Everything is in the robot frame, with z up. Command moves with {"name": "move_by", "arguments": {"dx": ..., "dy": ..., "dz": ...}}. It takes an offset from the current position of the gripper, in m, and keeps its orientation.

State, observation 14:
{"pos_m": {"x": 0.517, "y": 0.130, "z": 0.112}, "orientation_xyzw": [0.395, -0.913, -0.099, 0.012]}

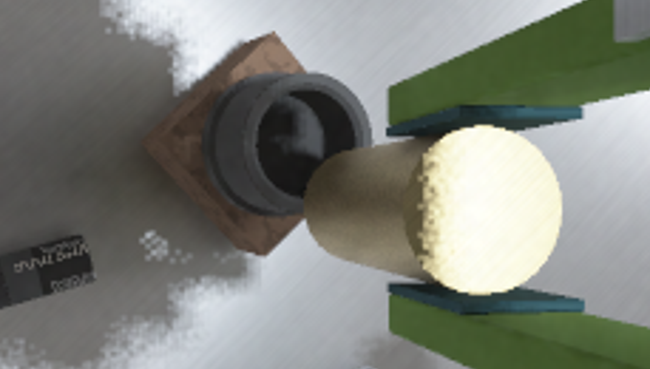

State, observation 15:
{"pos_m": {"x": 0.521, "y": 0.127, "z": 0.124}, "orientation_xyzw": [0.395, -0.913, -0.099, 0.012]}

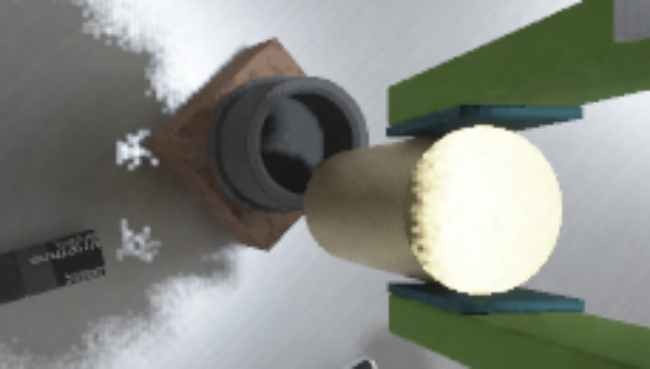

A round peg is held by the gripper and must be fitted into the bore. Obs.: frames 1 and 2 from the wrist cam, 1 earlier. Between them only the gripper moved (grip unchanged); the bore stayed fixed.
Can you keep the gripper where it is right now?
{"name": "move_by", "arguments": {"dx": 0.000, "dy": 0.000, "dz": 0.000}}
